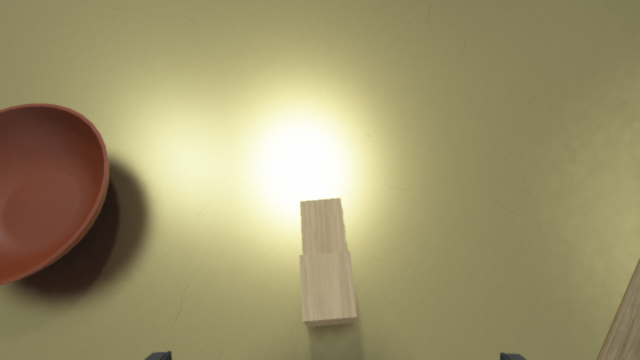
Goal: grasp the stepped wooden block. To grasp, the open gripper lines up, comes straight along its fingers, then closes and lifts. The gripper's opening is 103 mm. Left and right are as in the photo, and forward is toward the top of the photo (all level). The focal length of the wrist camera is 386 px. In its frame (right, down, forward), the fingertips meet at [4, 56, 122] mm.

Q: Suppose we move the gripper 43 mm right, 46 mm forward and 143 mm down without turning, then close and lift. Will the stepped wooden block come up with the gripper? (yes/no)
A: no
